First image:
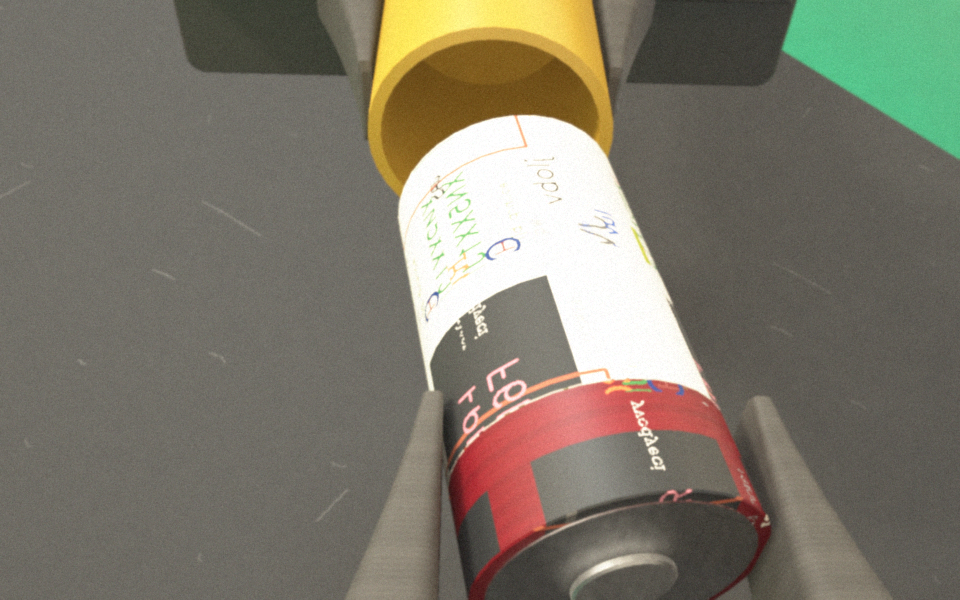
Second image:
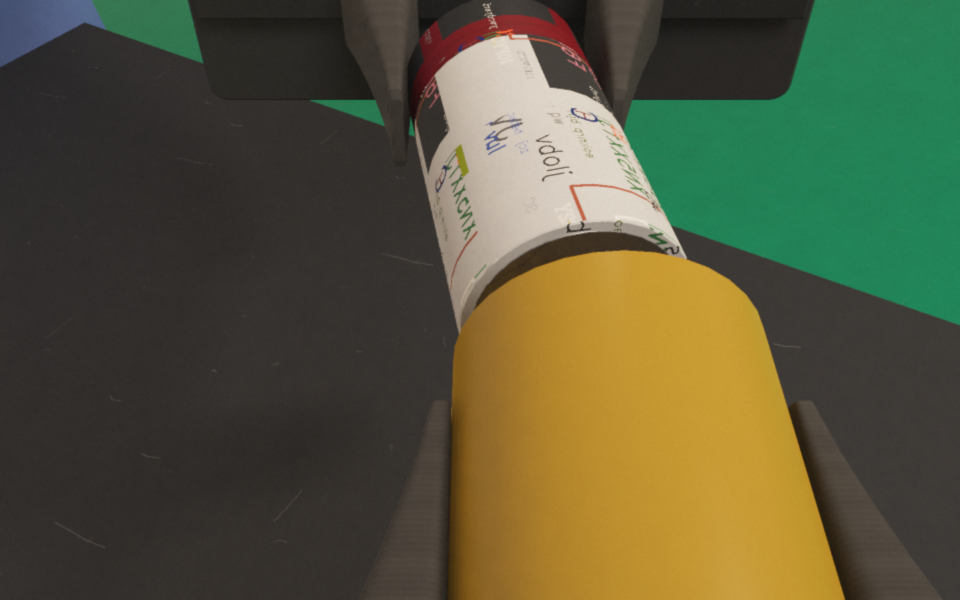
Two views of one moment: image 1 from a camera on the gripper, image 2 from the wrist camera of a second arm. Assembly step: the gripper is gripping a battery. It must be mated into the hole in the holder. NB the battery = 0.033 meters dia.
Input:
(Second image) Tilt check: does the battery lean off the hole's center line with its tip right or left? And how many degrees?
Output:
Right, 10.1 deg
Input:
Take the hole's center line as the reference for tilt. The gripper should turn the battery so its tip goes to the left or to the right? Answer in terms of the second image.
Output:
So the tip goes to the left.
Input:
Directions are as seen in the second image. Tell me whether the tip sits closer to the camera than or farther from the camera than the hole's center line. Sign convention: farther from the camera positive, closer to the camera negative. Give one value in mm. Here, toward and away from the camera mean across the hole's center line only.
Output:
3.1
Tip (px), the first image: [506, 205]
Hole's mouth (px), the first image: [490, 137]
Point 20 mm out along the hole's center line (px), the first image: [491, 221]
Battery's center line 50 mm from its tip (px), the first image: [594, 489]
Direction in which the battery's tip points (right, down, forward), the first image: [-0.18, -0.72, 0.67]
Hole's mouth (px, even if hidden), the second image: [607, 364]
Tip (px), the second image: [577, 313]
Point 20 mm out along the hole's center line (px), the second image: [592, 255]
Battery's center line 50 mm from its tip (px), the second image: [505, 112]
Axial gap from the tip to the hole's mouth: 12.1 mm
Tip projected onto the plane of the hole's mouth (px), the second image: [584, 382]
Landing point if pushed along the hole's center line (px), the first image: [505, 156]
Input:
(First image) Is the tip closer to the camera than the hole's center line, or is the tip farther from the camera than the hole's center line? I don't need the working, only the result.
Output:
Farther
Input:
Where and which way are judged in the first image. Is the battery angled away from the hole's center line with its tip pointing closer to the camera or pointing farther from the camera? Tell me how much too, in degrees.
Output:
Closer, 1.0 deg
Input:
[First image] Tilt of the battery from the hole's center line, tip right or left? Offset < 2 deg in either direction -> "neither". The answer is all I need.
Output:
Left
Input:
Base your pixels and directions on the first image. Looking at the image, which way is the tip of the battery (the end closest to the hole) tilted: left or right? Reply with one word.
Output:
left
